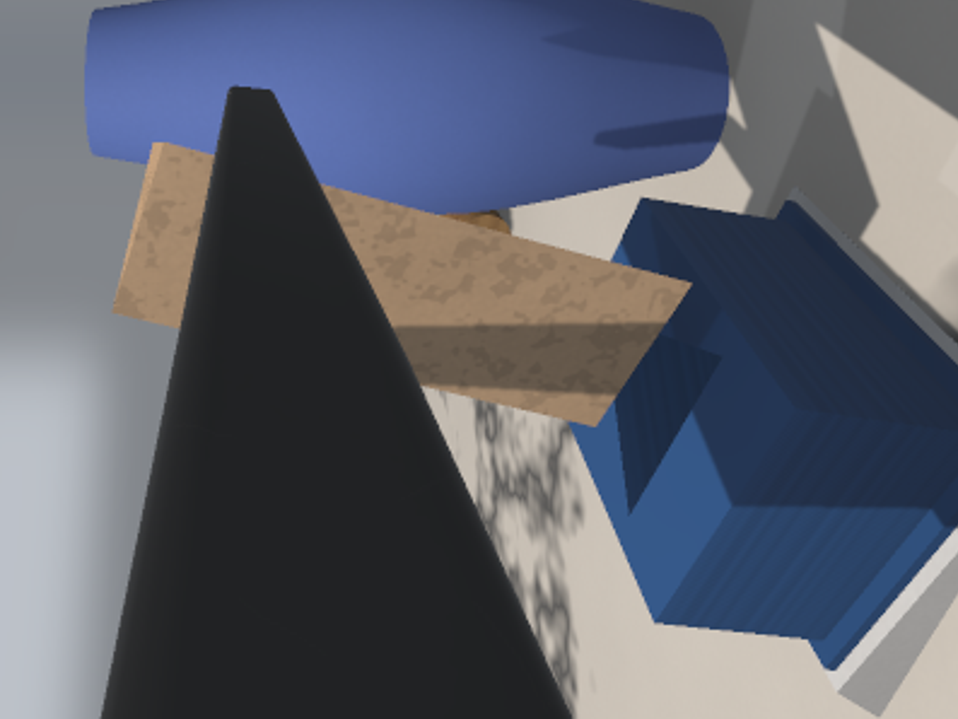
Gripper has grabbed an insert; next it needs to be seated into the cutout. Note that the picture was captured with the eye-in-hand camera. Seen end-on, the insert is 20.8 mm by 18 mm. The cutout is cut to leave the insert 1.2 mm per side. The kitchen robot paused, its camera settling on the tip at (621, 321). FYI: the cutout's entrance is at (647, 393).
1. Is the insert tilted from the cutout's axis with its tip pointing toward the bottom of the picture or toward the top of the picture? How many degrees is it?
5° down
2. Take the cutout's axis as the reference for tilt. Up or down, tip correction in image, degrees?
Up 5°
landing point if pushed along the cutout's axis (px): (680, 330)
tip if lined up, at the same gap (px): (590, 386)
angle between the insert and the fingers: 92°
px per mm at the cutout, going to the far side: 4.9
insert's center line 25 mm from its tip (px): (413, 268)
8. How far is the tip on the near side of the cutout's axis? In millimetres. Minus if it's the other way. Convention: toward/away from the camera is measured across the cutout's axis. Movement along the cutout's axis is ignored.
+6
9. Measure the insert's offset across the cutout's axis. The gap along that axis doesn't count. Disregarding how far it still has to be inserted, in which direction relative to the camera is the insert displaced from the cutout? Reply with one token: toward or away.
toward
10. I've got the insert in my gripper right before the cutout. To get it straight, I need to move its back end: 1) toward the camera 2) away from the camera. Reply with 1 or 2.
2
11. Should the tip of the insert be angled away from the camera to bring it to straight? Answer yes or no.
no
